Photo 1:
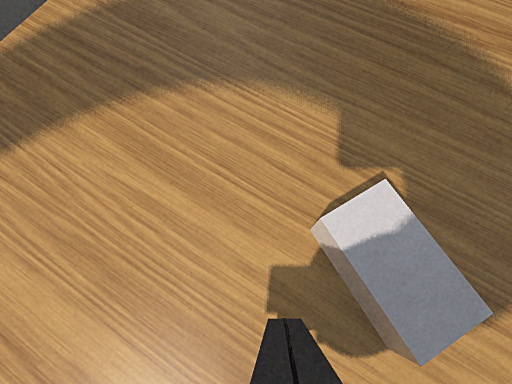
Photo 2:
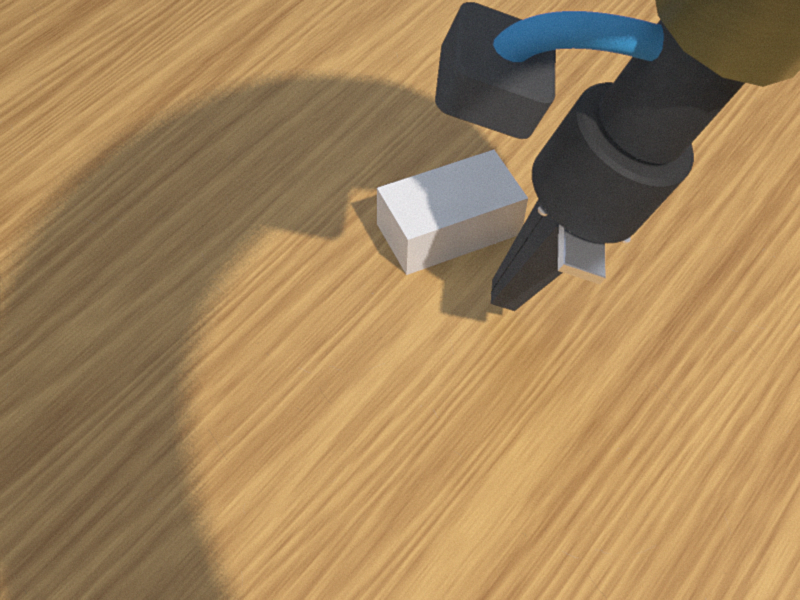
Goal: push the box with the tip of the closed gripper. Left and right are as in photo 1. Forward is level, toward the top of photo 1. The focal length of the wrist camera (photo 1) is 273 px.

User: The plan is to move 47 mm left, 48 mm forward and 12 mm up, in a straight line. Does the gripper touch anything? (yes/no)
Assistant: no
